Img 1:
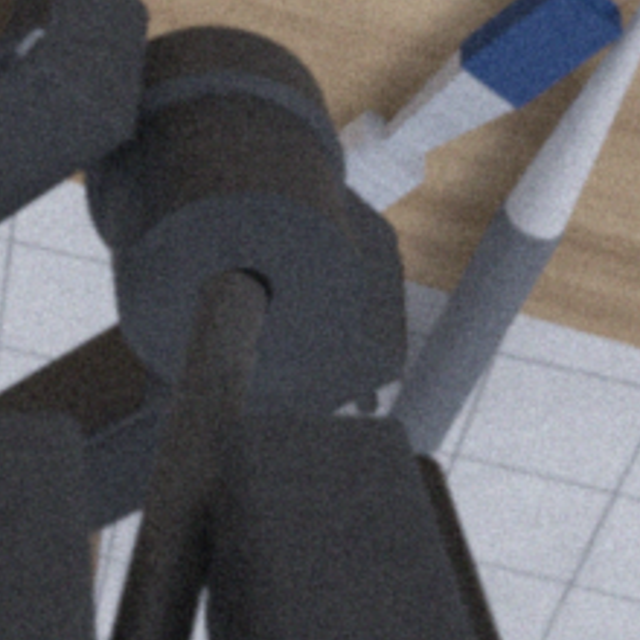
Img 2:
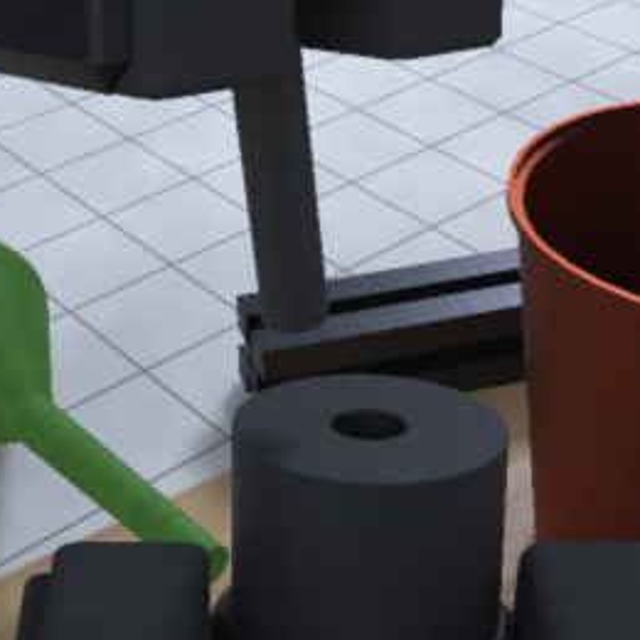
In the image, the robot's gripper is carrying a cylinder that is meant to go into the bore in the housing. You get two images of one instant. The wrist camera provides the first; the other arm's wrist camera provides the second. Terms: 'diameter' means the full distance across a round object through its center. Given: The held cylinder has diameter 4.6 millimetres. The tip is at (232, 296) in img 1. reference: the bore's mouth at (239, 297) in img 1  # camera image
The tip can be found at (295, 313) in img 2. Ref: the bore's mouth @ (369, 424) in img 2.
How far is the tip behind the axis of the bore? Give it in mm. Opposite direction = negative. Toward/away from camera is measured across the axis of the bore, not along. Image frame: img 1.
-5.5
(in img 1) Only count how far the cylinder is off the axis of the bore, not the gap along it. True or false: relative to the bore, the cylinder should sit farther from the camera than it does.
True
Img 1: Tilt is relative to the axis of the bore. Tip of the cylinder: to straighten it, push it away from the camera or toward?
Away
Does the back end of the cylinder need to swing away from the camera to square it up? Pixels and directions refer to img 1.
No
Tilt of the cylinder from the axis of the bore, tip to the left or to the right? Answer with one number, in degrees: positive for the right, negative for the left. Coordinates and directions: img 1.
17.4
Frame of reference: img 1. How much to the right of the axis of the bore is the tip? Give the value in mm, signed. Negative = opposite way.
-0.5
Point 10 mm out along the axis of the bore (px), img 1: (259, 385)
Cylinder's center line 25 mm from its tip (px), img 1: (162, 589)
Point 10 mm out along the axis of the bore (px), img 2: (372, 282)
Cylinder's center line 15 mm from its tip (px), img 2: (272, 119)
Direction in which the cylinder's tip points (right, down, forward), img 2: [0.12, 0.86, 0.49]
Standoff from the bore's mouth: 7.0 mm
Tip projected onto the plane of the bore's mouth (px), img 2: (294, 409)
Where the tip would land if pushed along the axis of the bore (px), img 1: (220, 238)
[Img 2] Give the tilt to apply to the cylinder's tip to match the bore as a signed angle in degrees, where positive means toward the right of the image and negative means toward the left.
-5.8°
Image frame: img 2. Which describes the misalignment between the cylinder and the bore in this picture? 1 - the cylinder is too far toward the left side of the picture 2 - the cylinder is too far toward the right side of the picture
1
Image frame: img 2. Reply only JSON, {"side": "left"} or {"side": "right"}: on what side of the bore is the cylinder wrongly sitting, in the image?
{"side": "left"}
